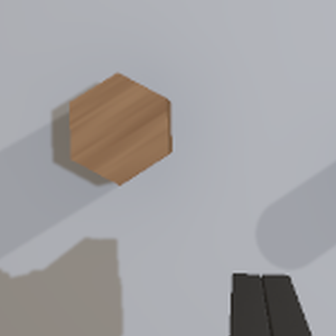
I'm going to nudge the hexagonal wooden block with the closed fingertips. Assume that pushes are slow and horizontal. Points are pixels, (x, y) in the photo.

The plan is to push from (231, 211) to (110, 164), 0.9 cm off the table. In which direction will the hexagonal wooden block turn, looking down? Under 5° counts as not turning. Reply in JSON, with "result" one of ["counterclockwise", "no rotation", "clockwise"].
{"result": "clockwise"}

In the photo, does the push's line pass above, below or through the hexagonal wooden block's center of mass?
Below it

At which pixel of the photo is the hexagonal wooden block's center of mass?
(124, 128)

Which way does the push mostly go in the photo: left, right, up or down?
left
